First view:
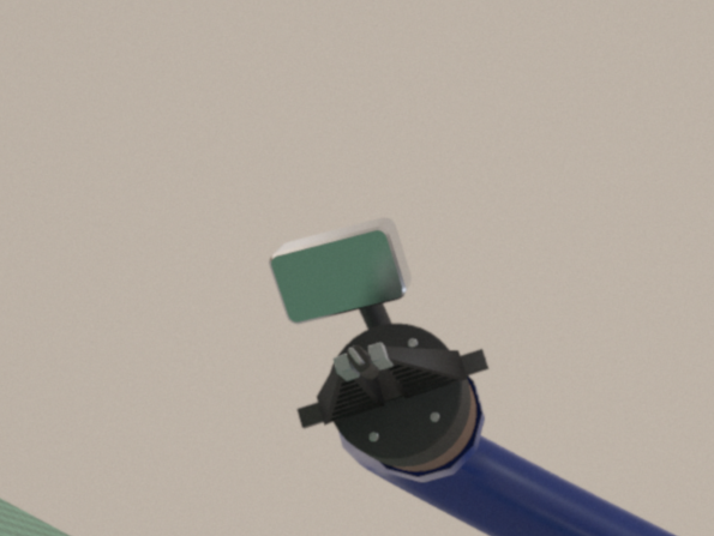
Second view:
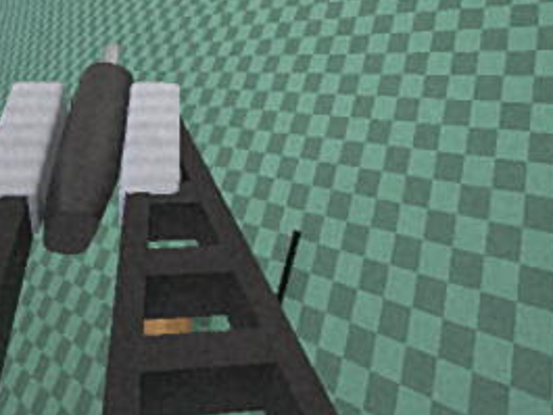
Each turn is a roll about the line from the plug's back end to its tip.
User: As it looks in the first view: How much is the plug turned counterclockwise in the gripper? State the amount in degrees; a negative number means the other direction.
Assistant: +18.1
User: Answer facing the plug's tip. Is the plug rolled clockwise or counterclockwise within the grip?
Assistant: Counterclockwise
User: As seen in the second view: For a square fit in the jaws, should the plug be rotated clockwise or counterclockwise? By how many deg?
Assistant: Counterclockwise, 18.1°
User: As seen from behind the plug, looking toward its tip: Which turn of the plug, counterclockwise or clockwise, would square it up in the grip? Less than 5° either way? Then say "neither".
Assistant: Counterclockwise
